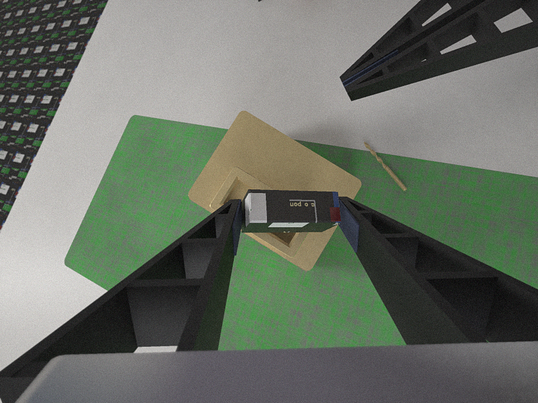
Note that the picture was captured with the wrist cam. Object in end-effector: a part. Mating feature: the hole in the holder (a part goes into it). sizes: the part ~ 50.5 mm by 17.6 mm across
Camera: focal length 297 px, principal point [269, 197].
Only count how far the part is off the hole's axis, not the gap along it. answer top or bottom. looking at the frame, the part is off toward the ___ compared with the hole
bottom
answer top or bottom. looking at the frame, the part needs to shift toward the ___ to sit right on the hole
top
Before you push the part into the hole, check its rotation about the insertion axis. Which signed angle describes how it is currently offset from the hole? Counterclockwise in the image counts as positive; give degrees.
+33°
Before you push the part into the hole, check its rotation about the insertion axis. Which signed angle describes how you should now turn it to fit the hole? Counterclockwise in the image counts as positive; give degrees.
-33°
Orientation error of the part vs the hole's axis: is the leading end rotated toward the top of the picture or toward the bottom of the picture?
Down
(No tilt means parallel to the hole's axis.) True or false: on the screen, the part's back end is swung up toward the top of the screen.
True
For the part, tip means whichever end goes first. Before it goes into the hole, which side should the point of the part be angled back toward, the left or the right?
It should be angled back toward the right.
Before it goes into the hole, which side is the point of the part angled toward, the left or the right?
It's angled toward the left.
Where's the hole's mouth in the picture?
[263, 211]
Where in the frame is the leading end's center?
[281, 218]
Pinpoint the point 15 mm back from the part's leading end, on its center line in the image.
[288, 212]
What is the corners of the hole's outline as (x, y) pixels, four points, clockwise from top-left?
[237, 179], [304, 219], [289, 244], [222, 203]
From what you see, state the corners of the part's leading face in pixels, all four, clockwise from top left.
[241, 205], [317, 206], [319, 230], [242, 231]
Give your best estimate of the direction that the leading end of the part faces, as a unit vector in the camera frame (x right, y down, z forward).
[-0.24, 0.30, 0.92]
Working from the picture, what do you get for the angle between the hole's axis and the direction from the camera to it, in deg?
1
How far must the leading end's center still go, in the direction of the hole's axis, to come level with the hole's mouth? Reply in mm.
Can't tell exactly when looking along the axis: probably 7 to 27 mm. A look from the side would help.
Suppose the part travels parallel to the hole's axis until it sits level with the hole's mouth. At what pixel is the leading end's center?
[280, 218]
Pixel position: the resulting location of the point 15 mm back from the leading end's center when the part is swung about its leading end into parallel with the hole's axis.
[282, 218]
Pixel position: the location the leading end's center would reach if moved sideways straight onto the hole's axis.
[263, 211]
